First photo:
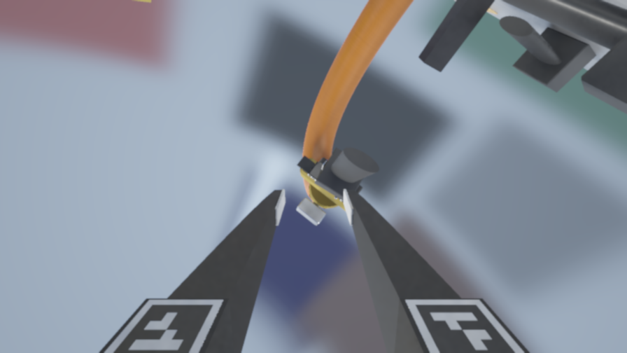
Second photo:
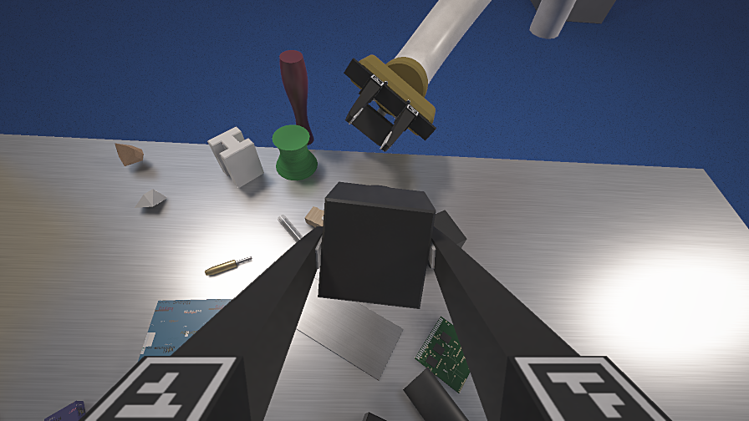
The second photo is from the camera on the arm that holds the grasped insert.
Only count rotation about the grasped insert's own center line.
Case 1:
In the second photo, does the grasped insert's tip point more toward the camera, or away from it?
Away

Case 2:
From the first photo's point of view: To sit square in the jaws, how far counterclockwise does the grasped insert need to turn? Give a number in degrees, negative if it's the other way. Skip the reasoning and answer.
-6

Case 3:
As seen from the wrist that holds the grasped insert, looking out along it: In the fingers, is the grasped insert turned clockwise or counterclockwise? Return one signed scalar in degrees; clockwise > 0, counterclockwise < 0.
6
